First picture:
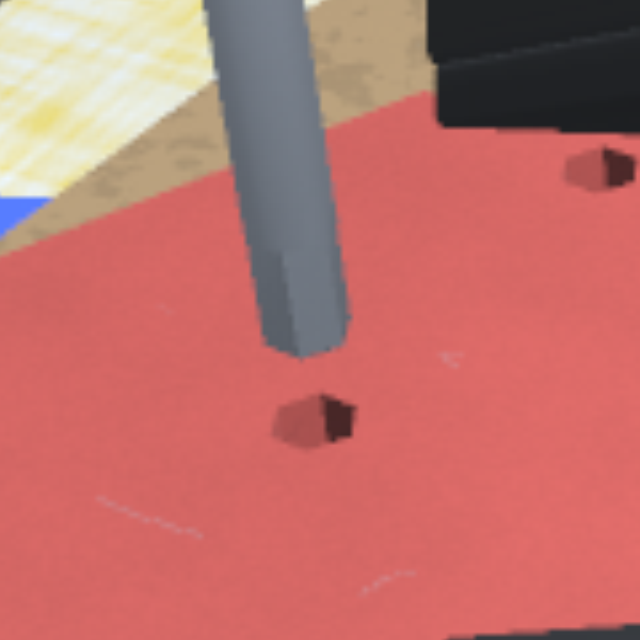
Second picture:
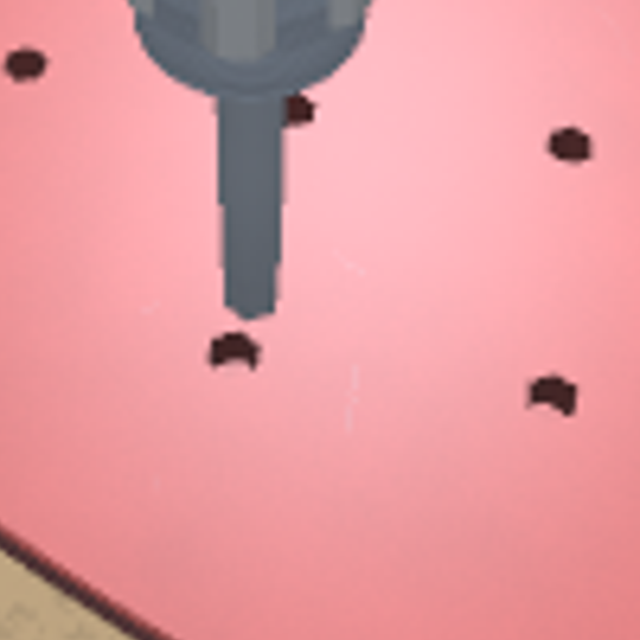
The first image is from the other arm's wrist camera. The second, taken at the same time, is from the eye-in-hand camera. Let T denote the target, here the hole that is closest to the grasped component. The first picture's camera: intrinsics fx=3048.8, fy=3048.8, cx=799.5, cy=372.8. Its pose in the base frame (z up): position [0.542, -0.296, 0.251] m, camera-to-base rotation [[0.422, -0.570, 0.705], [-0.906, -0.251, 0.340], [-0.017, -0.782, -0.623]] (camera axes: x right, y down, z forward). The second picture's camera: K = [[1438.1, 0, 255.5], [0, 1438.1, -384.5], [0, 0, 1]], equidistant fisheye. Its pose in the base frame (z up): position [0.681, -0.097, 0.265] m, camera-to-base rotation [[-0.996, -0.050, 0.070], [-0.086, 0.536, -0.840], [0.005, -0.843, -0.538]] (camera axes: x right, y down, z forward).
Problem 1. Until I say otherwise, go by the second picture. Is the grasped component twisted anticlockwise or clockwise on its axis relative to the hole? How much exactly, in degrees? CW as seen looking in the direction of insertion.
clockwise, 2°

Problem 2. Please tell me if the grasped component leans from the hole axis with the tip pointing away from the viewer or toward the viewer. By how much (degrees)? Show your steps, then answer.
If it were straight, the grasped component would be seen about 30° from end-on
It's seen about 29° from end-on
Its top leans 30 - 29 = 1° toward the viewer, so its tip points away from the viewer
=> away, 1°

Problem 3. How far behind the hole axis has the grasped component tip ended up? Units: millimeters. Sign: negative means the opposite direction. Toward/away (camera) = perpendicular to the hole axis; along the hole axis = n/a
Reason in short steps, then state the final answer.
The second picture: tip at (251, 299), hole at (234, 353)
The first picture: tip at (308, 335), hole at (313, 421)
Let g be the gap along the axis, d the offset away from the second picture's camera, and s the offset to the right in the second picture
s ≈ 2.1 mm
In the second picture it looks 6.6 mm out along the axis: 0.47 g + 0.88 d - 0.01 s = 6.6
In the first picture it looks 6.4 mm out along the axis: 0.78 g - 0.33 d - 0.53 s = 6.4
Solving: g = 10.5 mm, d = 1.9 mm
=> 1.9

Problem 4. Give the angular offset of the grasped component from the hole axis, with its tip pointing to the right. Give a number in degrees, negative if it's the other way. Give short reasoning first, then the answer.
Tip at (251, 299)
50 mm back along its center line: (250, 36)
If it were straight, that would be at (252, 29)
The difference has a component of 2.6 px to the left
At about 10.84 px/mm, that's 2.6 / 10.84 = 0.2 mm
Its top leans asin(0.2 / 50) = 0° that way
=> 0
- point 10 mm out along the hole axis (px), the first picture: (298, 318)
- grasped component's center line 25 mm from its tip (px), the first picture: (261, 47)
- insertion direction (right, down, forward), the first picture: [0.02, 0.78, 0.62]
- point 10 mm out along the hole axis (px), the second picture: (233, 315)
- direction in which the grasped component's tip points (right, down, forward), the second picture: [0.00, 0.83, 0.55]
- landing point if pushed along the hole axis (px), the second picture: (251, 340)
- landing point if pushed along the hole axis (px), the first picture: (324, 443)
